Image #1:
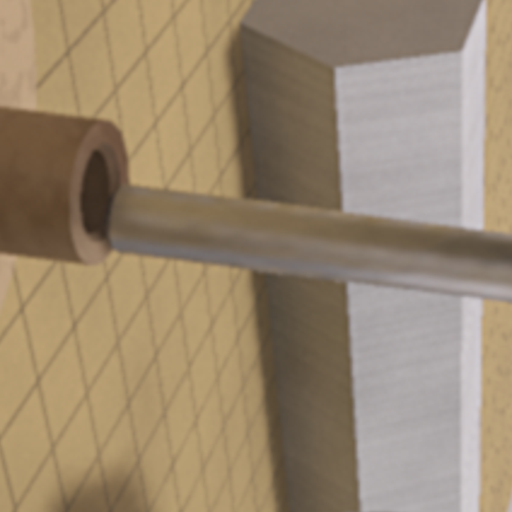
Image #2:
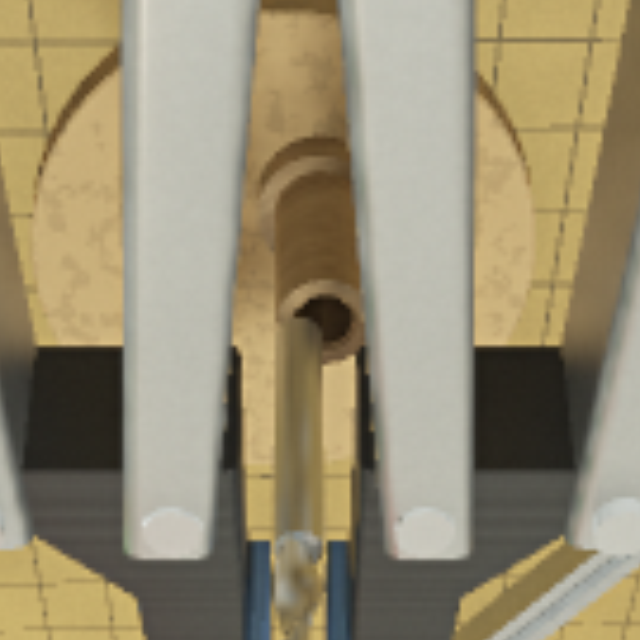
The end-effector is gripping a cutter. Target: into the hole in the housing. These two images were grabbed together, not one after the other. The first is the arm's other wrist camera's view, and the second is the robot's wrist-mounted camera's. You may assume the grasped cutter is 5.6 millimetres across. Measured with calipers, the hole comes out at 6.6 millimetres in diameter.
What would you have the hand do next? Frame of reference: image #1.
Shift the cutter 1.8 mm up in the image and 2.8 mm towards the camera. Then push it straight in.
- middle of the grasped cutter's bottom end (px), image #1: (115, 217)
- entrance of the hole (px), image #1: (100, 193)
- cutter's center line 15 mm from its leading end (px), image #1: (307, 242)
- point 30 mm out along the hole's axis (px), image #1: (488, 242)
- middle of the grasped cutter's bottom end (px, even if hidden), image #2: (298, 334)
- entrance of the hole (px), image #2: (324, 323)
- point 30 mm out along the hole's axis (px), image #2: (333, 506)
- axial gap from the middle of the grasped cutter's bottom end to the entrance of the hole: 0.2 mm
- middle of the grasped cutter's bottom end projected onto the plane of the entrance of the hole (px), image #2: (298, 332)
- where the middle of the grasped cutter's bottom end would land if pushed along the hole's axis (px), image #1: (112, 217)
